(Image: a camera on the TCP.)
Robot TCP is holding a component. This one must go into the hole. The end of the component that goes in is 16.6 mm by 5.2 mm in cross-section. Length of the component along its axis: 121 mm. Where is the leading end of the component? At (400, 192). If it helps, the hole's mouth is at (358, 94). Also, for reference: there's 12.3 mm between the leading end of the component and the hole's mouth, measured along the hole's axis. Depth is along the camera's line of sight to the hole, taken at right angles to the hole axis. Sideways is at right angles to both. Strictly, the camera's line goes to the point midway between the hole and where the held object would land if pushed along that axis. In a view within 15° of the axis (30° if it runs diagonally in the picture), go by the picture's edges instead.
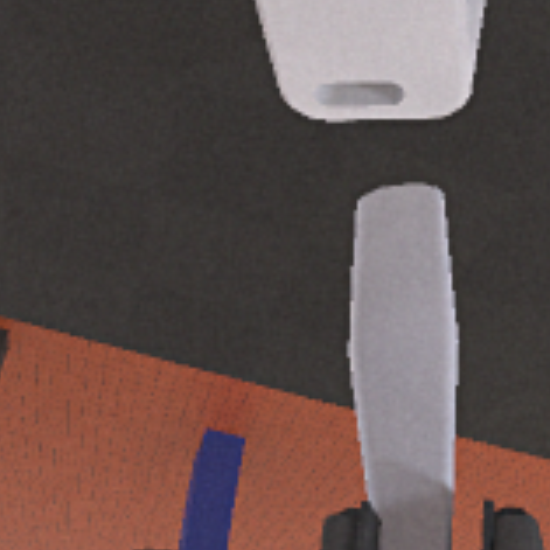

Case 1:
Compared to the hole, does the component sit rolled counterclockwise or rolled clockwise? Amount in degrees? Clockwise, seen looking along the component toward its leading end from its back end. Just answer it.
1° counterclockwise
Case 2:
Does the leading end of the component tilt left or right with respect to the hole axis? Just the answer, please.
left
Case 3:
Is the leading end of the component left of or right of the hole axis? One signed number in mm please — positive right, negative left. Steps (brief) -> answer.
Leading end at (400, 192), hole at (358, 94)
Gap along the axis ≈ 12.3 mm
Pushed straight in, it lands at (408, 146)
Its miss has a component of 60.2 px right
Scale that way ≈ 5.08 px/mm
Offset = 60.2 / 5.08 = 11.9 mm
Answer: 11.9
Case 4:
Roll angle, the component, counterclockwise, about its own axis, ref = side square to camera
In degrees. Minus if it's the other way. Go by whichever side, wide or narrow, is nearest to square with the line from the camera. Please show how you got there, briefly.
Across its leading end, its midline runs from (374, 195) to (425, 189)
Square to the camera, that would run from (374, 193) to (425, 191)
So it's rolled about 7° counterclockwise
Answer: 7
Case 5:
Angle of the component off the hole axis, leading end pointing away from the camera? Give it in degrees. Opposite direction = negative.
21
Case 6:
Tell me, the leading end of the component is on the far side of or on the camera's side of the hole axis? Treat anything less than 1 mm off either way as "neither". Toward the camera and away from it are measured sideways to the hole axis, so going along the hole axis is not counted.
far side
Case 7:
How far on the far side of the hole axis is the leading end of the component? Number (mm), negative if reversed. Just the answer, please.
11.7
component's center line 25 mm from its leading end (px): (401, 264)
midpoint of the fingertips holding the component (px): (438, 525)
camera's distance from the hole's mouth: 17.2 cm
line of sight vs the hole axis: 44°
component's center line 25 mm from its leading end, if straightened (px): (382, 298)
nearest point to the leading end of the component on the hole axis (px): (347, 139)
